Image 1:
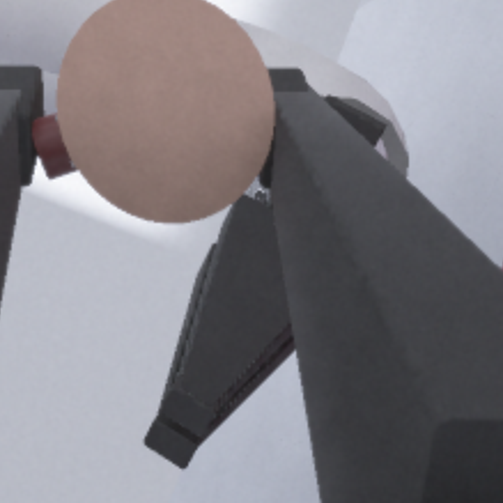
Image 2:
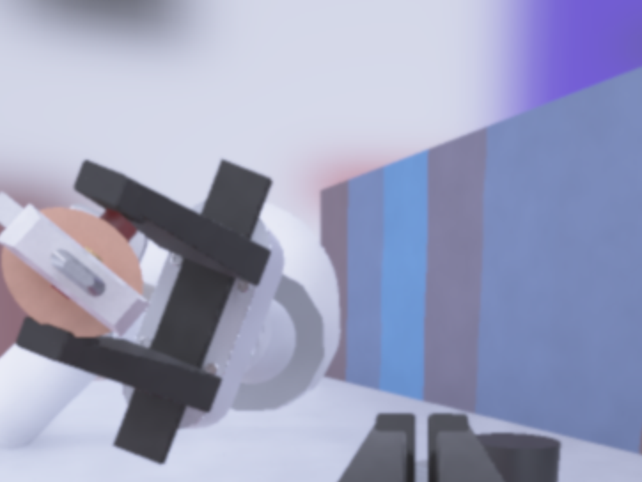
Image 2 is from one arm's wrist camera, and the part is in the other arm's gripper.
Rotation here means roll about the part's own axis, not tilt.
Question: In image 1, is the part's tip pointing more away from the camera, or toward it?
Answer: Away

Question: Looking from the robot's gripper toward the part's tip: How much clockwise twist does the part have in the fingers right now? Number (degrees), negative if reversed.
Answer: -19

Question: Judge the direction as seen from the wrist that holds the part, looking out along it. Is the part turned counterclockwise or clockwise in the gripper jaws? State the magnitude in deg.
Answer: Counterclockwise, 19 deg

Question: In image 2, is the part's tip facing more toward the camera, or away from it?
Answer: Toward

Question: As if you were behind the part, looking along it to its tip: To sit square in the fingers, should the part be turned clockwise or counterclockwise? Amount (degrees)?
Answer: Clockwise, 19 deg
